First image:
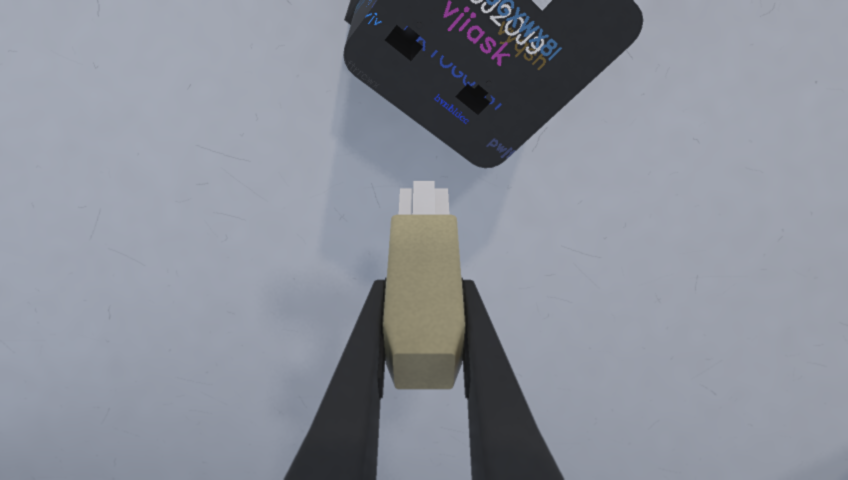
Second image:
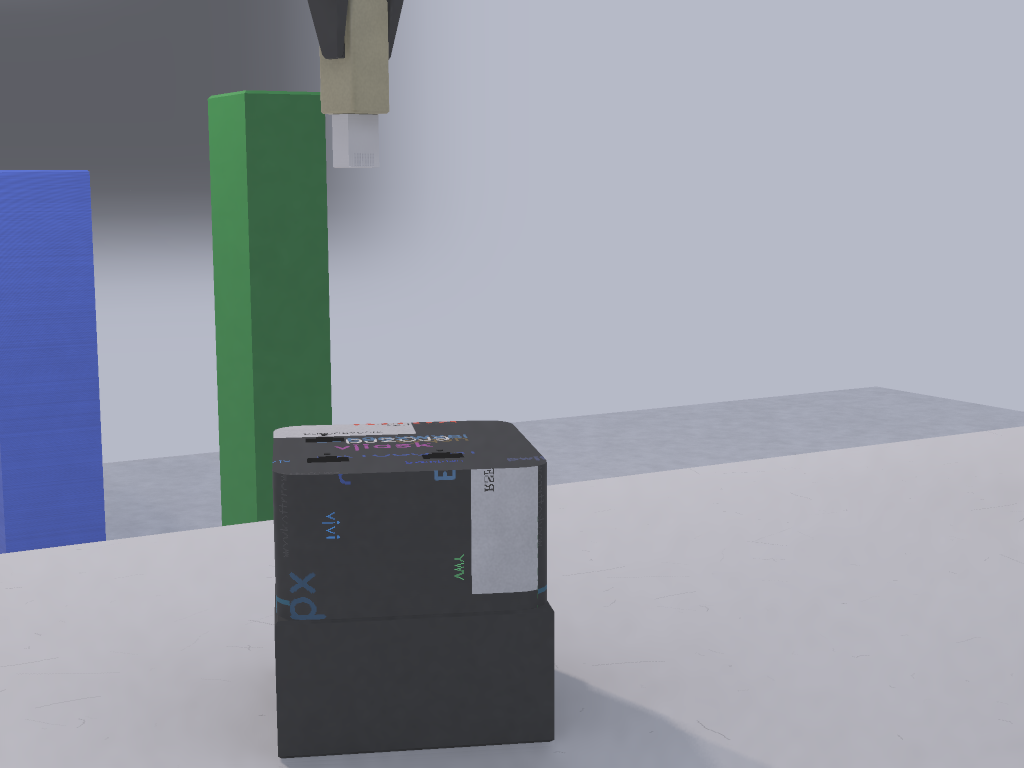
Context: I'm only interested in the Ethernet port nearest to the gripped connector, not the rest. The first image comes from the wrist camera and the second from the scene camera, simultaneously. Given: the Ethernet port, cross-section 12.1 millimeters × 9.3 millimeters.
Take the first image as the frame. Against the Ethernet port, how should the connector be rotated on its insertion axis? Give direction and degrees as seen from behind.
Clockwise 39.8°
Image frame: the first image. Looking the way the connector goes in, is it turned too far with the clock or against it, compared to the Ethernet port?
Against it
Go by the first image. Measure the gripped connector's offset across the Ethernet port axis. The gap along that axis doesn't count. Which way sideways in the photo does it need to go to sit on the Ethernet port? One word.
left
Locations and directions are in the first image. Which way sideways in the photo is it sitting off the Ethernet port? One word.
right
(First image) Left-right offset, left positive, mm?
-7.4 mm
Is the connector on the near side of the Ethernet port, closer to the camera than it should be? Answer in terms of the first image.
No
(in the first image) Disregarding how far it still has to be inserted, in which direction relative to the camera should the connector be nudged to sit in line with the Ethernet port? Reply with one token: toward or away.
toward
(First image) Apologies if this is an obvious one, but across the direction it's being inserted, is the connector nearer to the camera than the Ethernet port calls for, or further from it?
further
